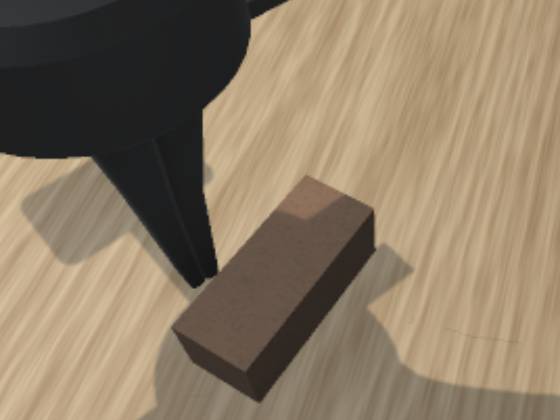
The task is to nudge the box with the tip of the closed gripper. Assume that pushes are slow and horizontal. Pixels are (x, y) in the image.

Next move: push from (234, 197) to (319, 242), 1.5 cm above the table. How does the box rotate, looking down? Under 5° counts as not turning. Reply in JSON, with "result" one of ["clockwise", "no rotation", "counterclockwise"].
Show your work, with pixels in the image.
In the image, it goes mostly right.
The center of mass is at (283, 284).
The push's line passes above the center of mass.
Pushing right, above the center of mass, turns it clockwise.
Answer: {"result": "clockwise"}
